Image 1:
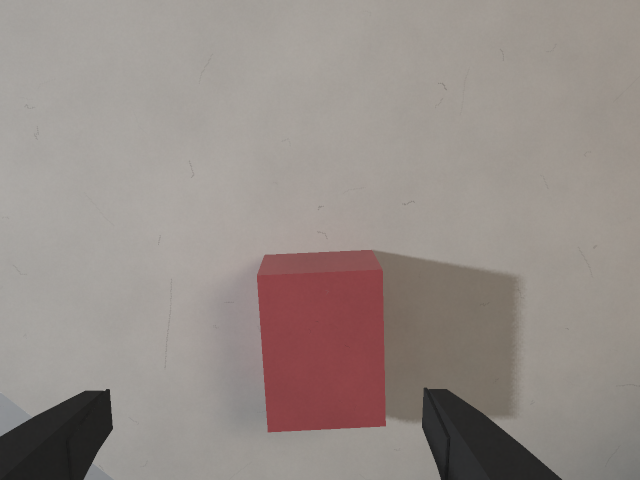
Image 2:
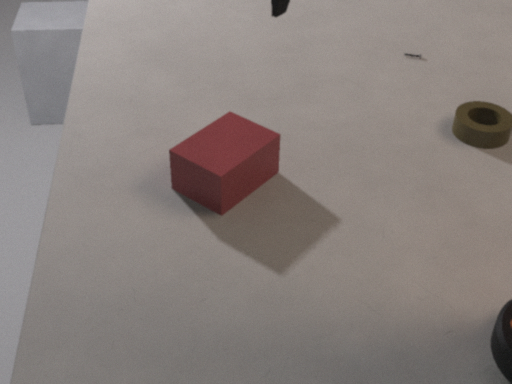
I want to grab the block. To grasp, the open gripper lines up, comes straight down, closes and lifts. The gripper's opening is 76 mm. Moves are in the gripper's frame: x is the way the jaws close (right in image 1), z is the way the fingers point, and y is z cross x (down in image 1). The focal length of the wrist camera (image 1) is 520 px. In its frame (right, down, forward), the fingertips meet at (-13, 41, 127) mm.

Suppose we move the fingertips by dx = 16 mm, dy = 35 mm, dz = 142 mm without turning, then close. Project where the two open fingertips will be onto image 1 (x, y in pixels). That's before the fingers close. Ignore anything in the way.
(248, 329) and (392, 329)

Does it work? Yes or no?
Yes
